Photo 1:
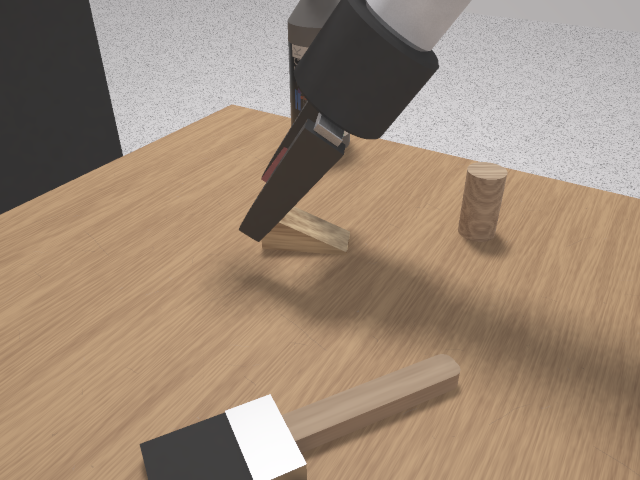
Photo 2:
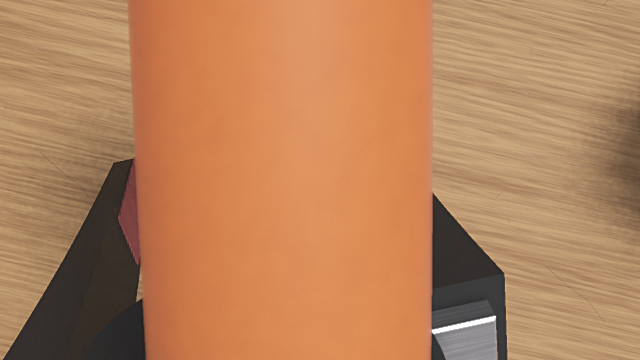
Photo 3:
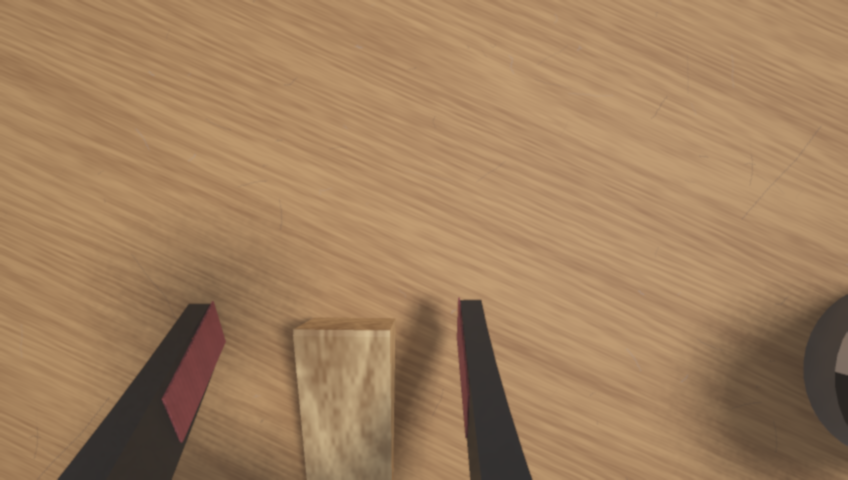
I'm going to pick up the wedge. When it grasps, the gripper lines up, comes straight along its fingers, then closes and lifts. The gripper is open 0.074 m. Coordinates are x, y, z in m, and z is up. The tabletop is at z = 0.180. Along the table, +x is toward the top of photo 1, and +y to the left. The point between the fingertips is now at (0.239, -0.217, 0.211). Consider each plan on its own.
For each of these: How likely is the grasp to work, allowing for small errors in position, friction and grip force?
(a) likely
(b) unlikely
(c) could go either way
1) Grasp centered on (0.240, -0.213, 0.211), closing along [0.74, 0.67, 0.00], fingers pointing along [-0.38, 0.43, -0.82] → b
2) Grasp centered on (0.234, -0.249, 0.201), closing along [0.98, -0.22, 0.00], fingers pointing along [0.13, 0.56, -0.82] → c
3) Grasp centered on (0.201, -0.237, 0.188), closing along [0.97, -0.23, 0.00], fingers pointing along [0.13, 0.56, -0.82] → b
